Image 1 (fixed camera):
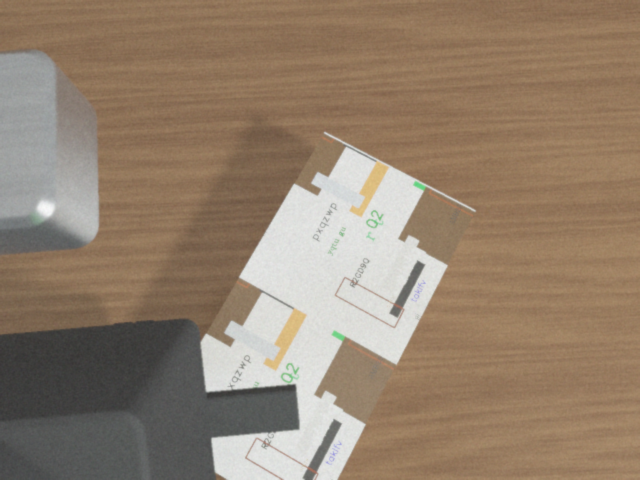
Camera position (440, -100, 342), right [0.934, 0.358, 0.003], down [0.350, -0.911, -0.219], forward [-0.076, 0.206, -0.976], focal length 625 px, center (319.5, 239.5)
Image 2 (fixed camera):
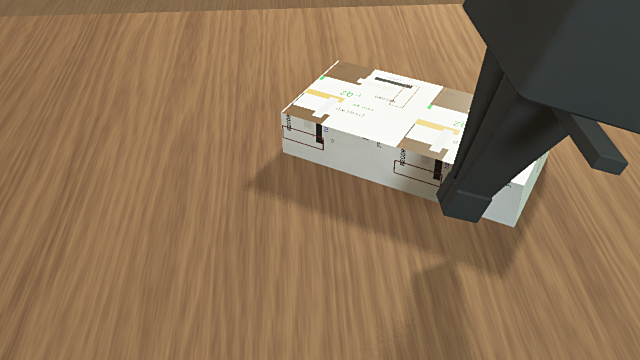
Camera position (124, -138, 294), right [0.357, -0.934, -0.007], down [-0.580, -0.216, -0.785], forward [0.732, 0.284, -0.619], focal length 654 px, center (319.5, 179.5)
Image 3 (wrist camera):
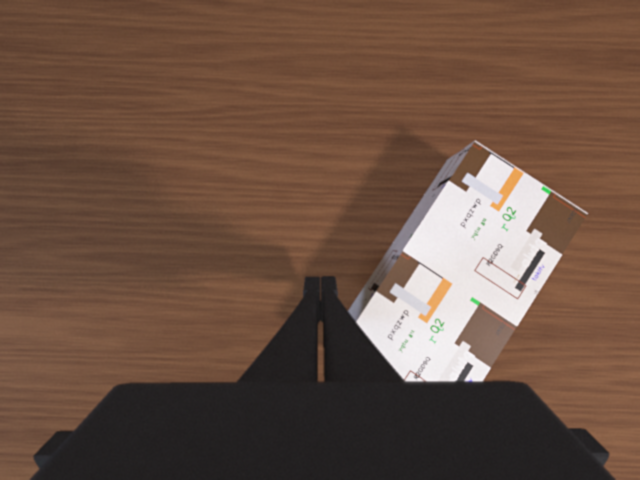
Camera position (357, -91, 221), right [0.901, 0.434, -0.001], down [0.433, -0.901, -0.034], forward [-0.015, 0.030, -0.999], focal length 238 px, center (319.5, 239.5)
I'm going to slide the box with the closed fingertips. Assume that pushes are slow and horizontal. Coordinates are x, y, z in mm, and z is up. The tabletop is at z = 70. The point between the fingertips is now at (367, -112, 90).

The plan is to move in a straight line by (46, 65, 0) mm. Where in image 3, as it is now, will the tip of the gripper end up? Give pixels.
(446, 221)

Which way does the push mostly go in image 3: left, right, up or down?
right

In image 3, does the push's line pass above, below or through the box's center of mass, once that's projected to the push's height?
Above it

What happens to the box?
It slides, and turns clockwise by about 10° (seen from above).

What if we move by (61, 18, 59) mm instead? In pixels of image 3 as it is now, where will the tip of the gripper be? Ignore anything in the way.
(532, 360)

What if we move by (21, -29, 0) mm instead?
(332, 357)

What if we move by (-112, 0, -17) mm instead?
(159, 207)

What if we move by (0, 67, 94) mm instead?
(501, 18)

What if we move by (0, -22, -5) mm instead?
(303, 325)
